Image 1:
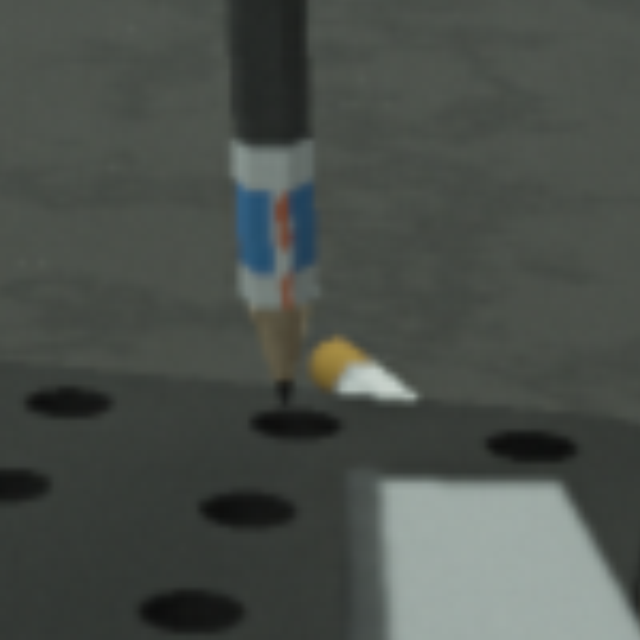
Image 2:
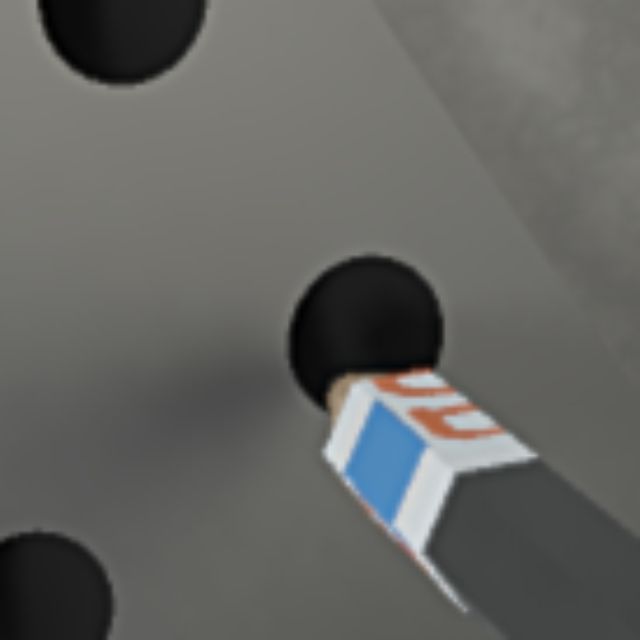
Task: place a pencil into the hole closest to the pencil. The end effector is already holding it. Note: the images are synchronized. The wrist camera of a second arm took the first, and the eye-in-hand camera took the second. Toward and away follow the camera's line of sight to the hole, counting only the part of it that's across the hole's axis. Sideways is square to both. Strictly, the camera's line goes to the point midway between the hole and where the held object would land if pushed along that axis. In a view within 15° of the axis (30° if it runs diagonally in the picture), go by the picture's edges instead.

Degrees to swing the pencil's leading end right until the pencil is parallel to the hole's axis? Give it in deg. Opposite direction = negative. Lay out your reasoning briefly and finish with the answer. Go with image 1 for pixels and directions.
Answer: Leading end at x=285, y=403
30 mm back along its center line: x=273, y=153
If it were straight, that would be at x=292, y=146
The difference has a component of 19.2 px left
At about 9.23 px/mm, that's 19.2 / 9.23 = 2.1 mm
Its back end leans asin(2.1 / 30) = 4° that way, so its leading end points right
So: -4
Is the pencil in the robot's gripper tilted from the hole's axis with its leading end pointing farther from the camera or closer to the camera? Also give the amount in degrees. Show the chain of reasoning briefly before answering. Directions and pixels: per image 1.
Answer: If it were straight, the pencil would be seen about 70° from end-on
It's seen about 66° from end-on
Its back end leans 70 - 66 = 4° closer to the camera, so its leading end points farther from the camera
So: Farther, 4 degrees
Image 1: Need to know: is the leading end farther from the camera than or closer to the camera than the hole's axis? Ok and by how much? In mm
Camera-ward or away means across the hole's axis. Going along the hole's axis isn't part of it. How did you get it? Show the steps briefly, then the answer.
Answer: Image 1: leading end at x=285, y=403, hole at x=295, y=424
Image 2: leading end at x=336, y=383, hole at x=366, y=338
Let g be the gap along the axis, d the offset away from image 1's camera, and s the offset to the right in image 1
s ≈ -1.3 mm
In image 1 it looks 2.3 mm out along the axis: 0.94 g + 0.35 d = 2.3
In image 2 it looks 3.3 mm across the axis (down is positive): -0.98 d + 0.21 s = 3.3
Solving: g = 3.8 mm, d = -3.6 mm
So: Closer, 3.6 mm
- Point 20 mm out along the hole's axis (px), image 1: x=301, y=257
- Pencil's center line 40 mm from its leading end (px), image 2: x=559, y=586
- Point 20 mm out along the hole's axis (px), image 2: x=499, y=414
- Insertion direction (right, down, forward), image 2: [-0.31, -0.16, 0.94]
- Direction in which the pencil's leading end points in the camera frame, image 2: [-0.21, -0.18, 0.96]
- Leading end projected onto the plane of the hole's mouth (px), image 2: x=313, y=369
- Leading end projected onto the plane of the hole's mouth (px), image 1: x=284, y=435
